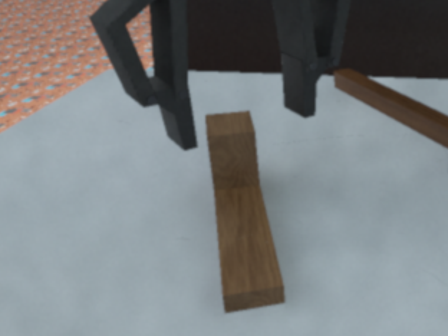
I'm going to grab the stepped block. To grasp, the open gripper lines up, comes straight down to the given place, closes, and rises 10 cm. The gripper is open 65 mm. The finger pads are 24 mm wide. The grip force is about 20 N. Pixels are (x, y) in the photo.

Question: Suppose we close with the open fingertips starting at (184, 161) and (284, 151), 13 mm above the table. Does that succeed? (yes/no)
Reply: yes
